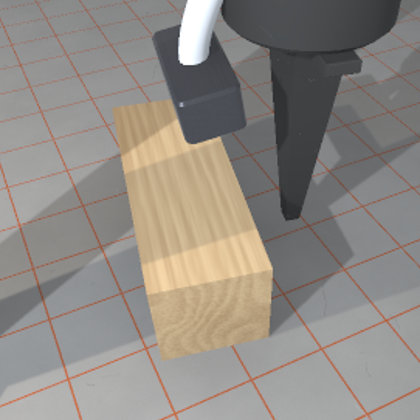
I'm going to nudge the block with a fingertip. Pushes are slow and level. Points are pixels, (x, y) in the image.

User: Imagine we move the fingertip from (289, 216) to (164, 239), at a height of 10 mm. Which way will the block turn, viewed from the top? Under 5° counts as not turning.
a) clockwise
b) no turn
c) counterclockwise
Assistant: b
